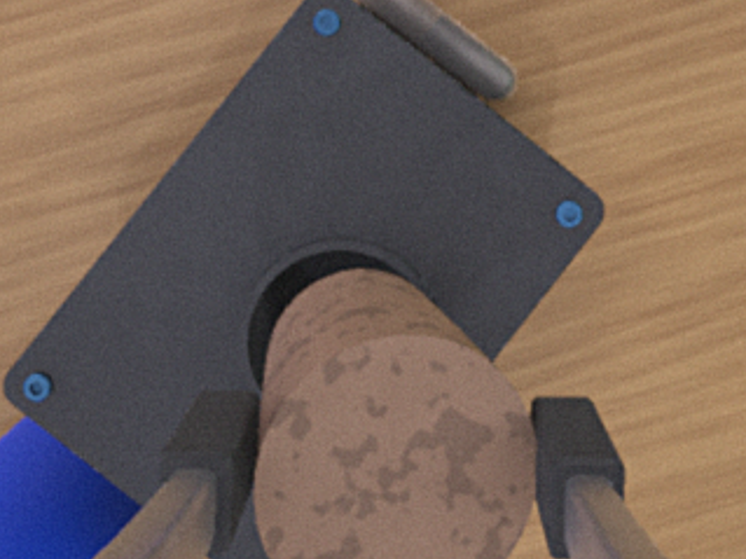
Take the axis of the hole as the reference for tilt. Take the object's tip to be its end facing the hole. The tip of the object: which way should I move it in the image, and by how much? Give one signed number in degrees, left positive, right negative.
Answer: -10°
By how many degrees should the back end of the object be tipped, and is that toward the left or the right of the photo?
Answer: 10°, toward the left.
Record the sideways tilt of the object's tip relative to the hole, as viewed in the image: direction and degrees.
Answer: Left, 10°
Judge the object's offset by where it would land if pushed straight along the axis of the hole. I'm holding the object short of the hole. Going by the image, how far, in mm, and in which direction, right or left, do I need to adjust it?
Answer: 3.4 mm, left
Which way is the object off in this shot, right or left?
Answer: It's off to the right.
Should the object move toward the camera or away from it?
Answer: away
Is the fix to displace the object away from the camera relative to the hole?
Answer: Yes
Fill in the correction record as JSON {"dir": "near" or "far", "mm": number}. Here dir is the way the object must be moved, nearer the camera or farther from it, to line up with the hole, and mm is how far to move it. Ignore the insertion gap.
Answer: {"dir": "far", "mm": 2.1}
